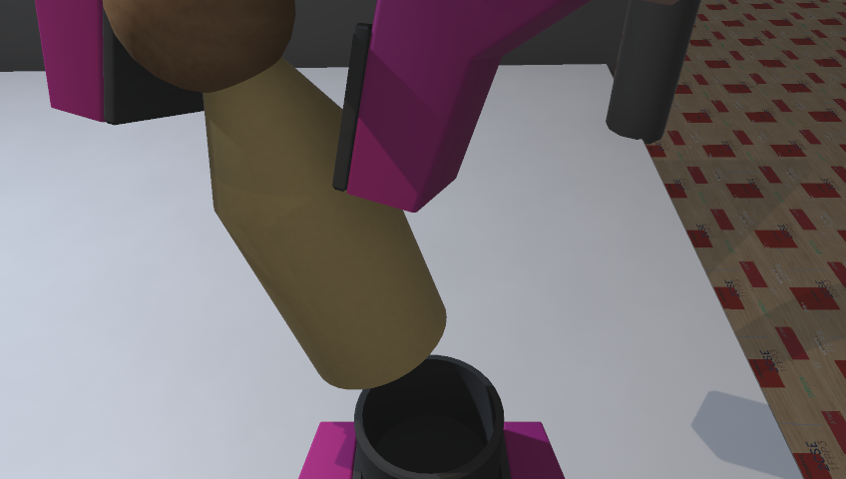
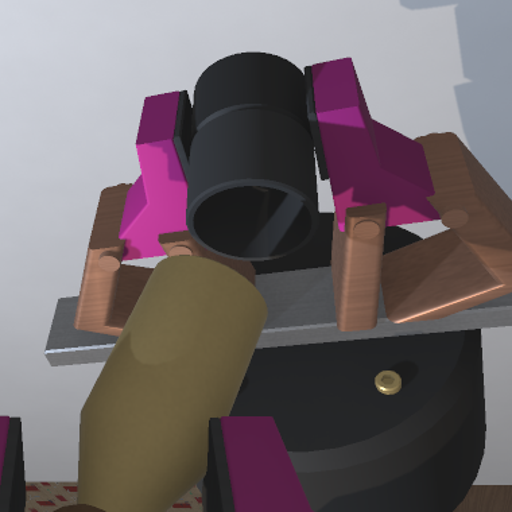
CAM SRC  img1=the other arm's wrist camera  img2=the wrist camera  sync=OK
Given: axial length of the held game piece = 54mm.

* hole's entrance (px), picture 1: (428, 411)
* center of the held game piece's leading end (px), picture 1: (381, 336)
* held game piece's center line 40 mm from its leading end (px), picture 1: (233, 56)
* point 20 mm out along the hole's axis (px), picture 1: (426, 317)
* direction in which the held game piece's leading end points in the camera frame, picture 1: [0.33, 0.79, 0.52]
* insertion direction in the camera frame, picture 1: [0.02, 0.78, 0.62]
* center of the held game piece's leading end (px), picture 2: (210, 292)
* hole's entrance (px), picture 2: (251, 224)
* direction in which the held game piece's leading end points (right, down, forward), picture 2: [0.42, -0.71, 0.57]
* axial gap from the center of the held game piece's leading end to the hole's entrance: 14.4 mm
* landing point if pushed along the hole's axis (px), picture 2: (212, 221)
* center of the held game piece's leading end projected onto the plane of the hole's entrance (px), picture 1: (387, 400)
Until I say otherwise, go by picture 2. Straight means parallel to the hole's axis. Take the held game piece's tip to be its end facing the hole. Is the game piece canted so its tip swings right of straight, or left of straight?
Right
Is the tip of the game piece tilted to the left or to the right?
The tip is tilted to the right.
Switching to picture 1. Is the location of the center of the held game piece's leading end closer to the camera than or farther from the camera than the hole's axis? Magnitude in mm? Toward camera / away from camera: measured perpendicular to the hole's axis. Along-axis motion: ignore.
farther, 2.5 mm
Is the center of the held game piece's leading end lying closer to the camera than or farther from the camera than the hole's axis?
farther
